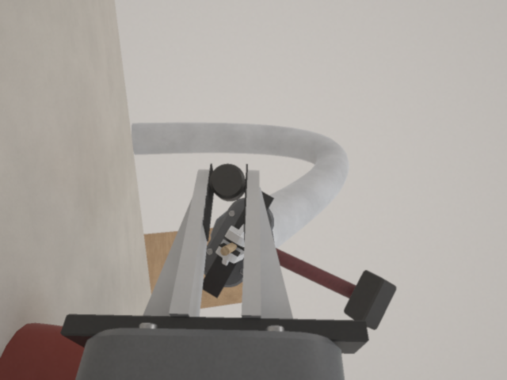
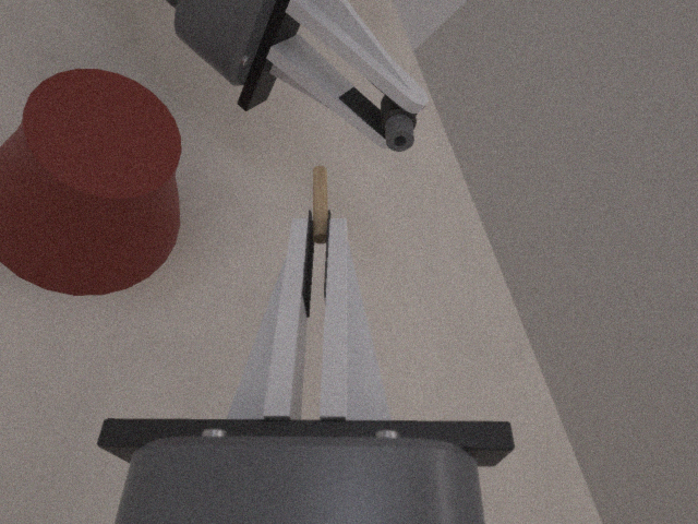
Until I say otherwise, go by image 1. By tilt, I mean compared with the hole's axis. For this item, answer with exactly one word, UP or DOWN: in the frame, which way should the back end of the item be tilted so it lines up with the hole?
DOWN
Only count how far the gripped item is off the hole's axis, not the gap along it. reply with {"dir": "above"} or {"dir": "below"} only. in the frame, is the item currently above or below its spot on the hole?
{"dir": "below"}
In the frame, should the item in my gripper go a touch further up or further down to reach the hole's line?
up
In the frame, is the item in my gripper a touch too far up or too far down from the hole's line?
down
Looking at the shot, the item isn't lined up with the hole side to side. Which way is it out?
Left
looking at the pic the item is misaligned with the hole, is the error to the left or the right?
to the left
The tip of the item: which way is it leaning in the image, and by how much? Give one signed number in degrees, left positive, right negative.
4.0°
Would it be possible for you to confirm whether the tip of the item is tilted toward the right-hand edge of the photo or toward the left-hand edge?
It is tilted toward the left-hand edge.
